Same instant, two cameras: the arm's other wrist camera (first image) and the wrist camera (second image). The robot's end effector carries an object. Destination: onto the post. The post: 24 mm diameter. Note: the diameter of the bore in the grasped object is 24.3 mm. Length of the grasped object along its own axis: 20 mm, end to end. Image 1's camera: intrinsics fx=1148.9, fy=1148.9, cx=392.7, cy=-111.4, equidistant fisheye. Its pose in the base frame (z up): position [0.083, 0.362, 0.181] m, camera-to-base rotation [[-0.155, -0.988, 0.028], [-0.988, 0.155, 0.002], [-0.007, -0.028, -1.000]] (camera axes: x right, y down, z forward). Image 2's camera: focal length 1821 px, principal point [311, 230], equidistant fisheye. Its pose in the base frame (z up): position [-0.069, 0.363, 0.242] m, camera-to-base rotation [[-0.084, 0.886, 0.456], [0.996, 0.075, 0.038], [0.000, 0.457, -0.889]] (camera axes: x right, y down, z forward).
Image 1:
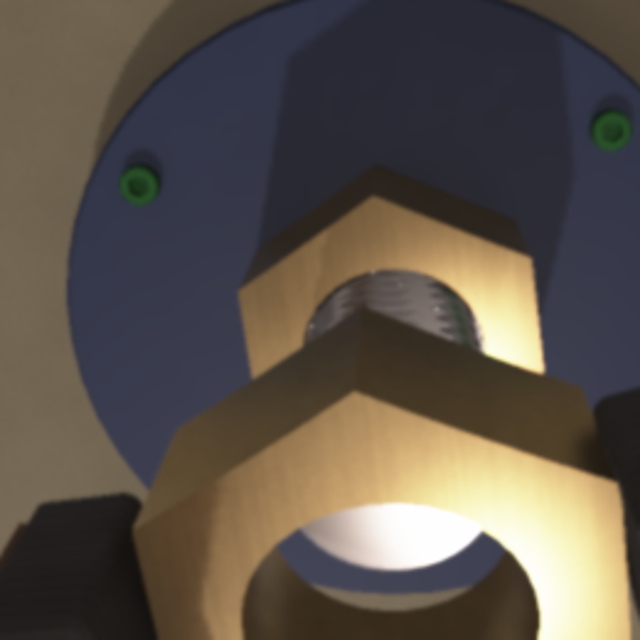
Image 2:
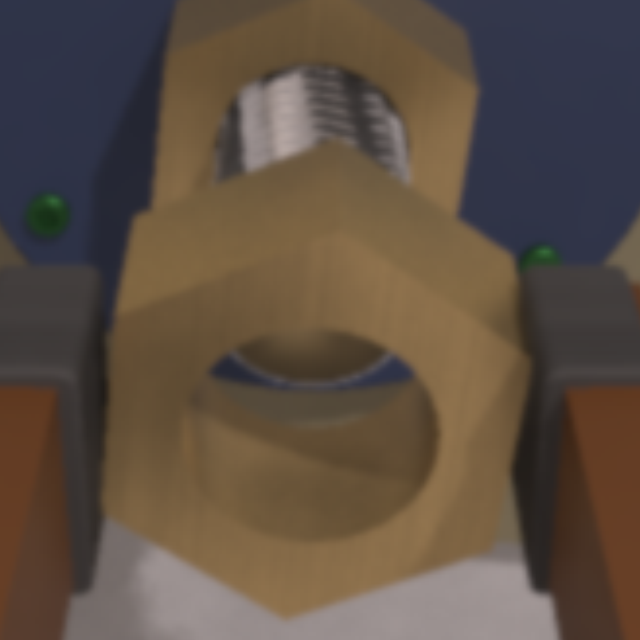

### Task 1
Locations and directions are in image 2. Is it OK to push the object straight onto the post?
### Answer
Yes. It's lined up and straight, so guide it straight on.
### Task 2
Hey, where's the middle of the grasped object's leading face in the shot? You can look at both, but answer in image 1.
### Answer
[392, 511]
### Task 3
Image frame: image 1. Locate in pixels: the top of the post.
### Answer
[392, 481]
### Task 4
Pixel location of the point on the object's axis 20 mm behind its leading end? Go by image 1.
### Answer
[391, 625]
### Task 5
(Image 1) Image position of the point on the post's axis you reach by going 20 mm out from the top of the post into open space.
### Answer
[390, 584]
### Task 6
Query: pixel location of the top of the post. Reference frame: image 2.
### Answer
[312, 297]
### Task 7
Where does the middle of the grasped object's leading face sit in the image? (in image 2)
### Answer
[311, 329]
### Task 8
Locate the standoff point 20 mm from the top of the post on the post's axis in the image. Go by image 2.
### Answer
[312, 398]
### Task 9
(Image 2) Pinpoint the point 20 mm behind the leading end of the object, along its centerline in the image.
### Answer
[311, 437]
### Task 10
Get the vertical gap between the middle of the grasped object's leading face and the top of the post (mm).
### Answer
6.6 mm
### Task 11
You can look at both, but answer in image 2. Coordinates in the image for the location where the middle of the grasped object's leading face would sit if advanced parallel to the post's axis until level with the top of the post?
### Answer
[311, 298]
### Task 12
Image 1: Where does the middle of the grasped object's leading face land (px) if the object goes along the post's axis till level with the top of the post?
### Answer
[392, 481]
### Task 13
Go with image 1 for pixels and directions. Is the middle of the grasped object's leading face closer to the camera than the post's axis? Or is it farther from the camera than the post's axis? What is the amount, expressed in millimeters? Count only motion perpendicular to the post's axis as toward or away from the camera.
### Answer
Closer, 0.1 mm
